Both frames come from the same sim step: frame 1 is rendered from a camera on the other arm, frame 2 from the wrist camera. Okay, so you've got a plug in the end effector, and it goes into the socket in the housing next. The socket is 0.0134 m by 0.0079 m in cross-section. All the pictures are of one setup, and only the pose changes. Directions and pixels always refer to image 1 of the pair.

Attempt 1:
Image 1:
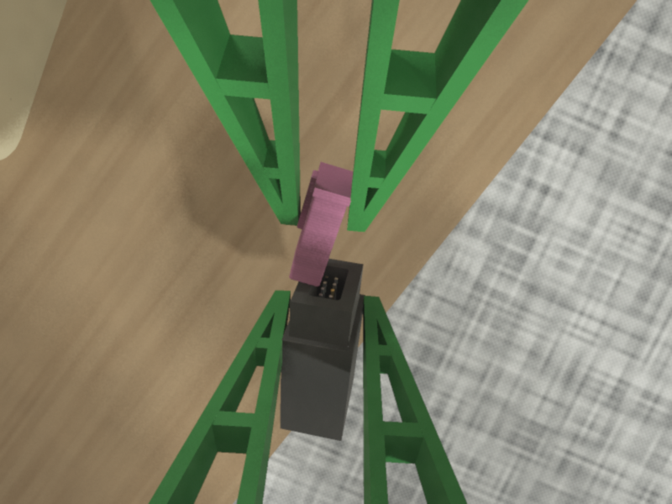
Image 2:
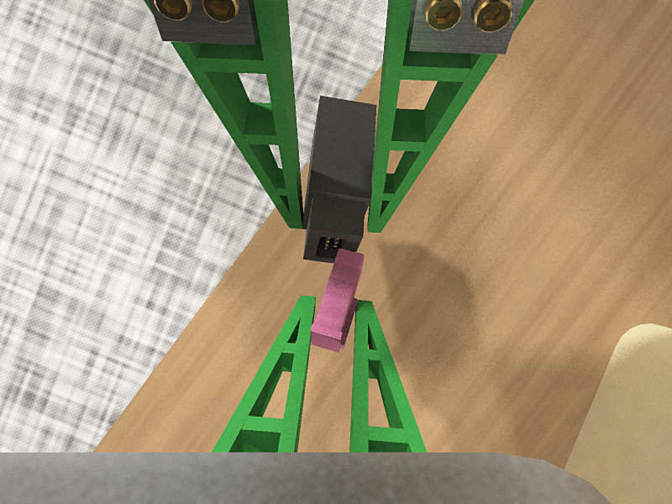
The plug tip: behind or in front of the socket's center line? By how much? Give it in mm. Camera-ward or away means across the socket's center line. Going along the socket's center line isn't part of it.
1.5 mm behind
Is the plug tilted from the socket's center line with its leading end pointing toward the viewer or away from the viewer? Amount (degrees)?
0°

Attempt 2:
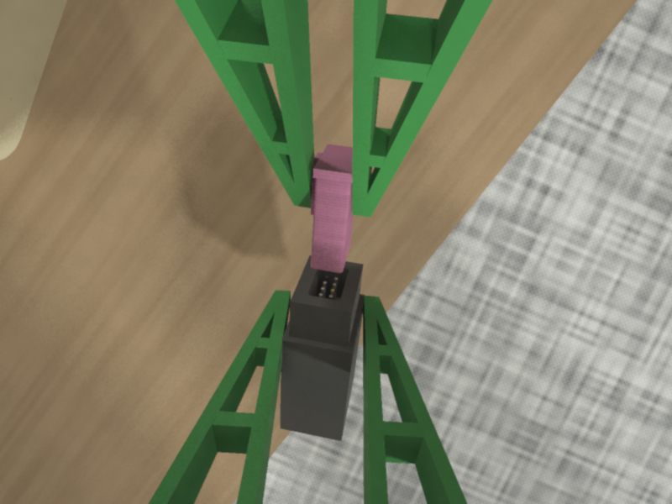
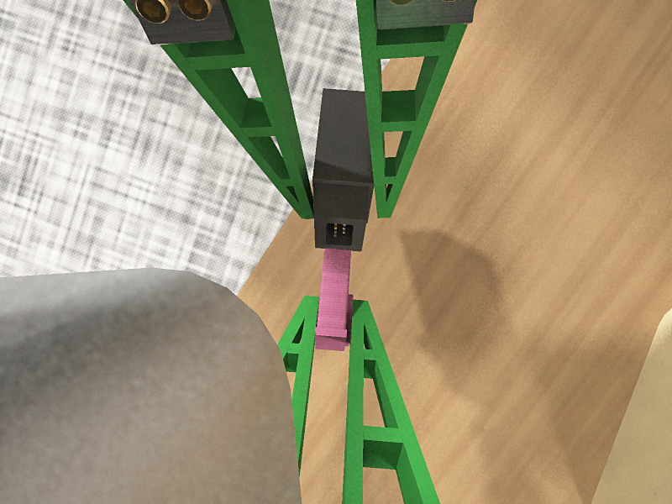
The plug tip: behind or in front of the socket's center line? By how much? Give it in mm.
0.0 mm
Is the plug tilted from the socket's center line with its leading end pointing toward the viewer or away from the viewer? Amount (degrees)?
0°

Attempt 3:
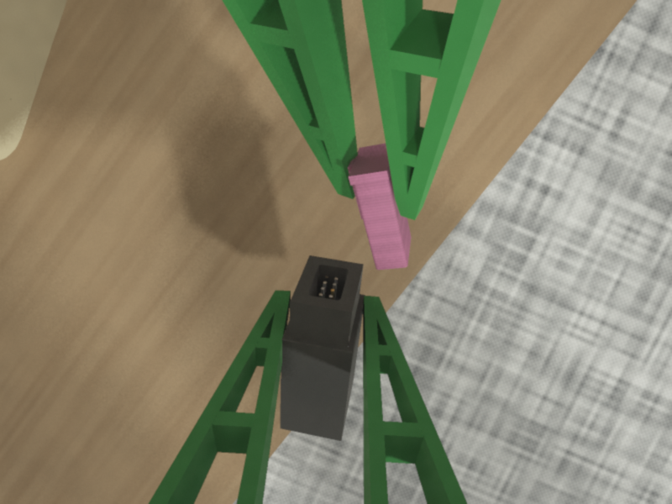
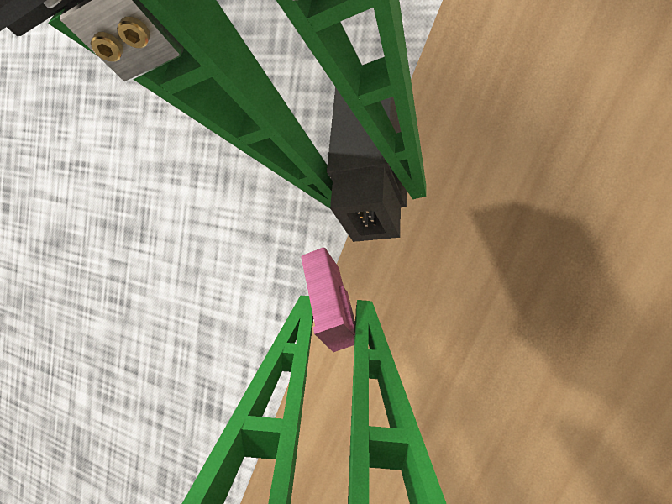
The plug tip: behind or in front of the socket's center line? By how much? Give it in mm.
2.6 mm behind
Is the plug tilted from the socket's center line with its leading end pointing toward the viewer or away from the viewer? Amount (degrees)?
2° away

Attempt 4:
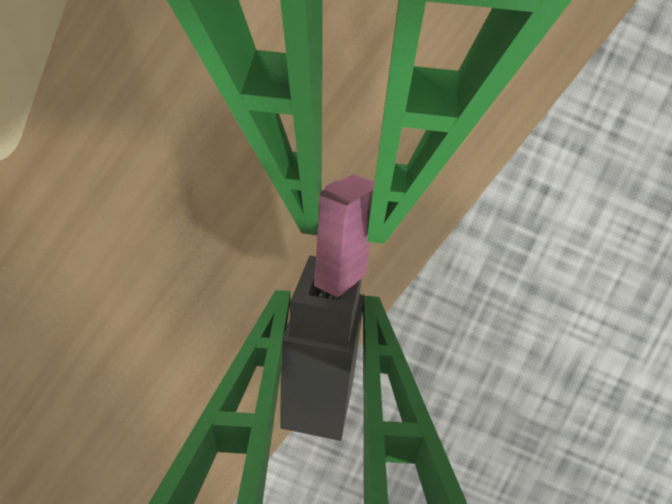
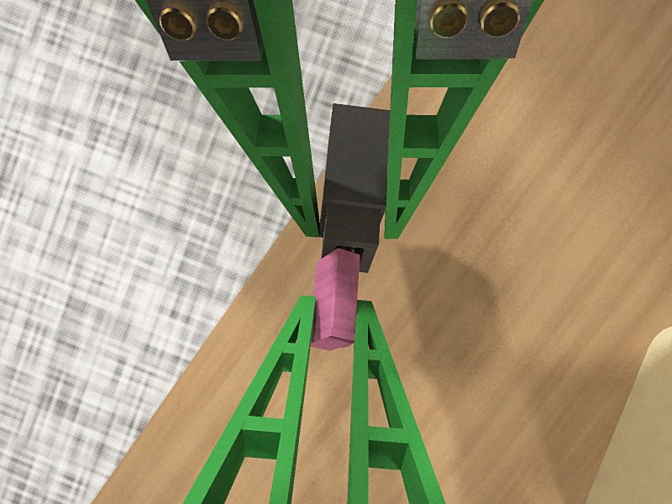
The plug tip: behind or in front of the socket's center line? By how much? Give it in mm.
0.7 mm behind
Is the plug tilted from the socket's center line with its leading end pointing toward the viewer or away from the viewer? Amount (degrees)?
0°
